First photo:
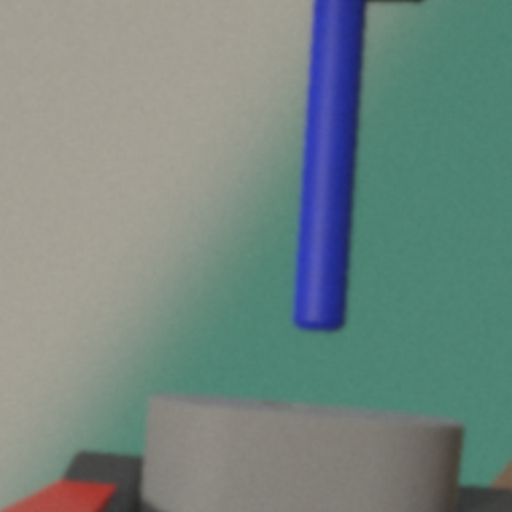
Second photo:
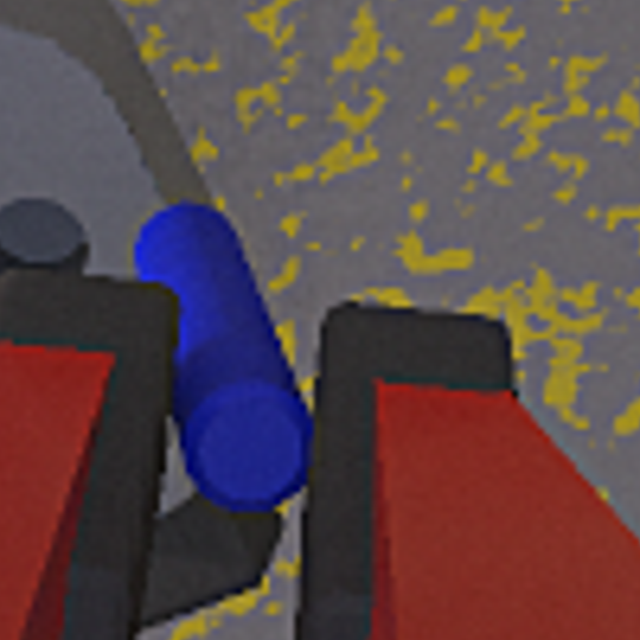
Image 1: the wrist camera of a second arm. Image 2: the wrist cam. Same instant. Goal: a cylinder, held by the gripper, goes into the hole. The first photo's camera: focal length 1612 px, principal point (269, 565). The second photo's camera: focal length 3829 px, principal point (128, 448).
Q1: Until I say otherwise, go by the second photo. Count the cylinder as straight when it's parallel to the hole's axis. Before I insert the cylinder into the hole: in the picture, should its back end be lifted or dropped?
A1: Dropped
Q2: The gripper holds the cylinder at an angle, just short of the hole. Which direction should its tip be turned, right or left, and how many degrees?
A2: Right, 3 degrees
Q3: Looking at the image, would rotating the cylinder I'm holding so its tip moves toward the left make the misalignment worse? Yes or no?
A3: Yes
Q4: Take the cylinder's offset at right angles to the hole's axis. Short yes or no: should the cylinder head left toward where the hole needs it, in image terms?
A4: Yes
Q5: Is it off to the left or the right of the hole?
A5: right
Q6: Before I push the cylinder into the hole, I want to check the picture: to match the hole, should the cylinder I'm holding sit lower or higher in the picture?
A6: lower
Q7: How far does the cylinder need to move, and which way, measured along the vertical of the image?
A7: 2 mm toward the bottom
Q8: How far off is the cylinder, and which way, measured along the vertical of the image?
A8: 2 mm toward the top
